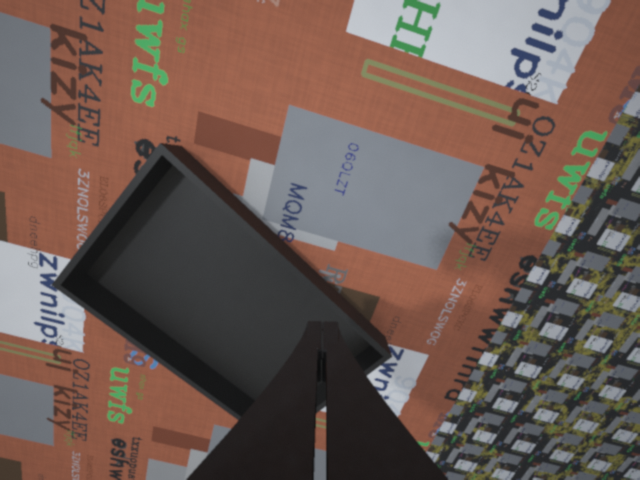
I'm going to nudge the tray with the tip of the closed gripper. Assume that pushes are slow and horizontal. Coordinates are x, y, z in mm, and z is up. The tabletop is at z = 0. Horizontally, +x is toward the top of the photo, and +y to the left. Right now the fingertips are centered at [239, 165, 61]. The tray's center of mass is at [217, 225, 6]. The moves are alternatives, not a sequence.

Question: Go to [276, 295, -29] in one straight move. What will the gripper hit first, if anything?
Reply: The tray

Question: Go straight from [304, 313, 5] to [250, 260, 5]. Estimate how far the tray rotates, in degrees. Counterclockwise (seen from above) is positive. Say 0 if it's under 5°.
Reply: 0

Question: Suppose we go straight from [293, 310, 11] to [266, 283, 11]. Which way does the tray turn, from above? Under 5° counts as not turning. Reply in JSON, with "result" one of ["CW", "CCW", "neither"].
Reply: {"result": "neither"}
